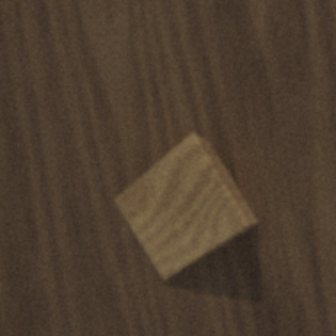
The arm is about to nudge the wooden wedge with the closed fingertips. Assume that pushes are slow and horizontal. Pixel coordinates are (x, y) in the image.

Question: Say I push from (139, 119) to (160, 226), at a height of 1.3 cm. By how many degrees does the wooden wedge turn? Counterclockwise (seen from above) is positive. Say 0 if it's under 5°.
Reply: 41
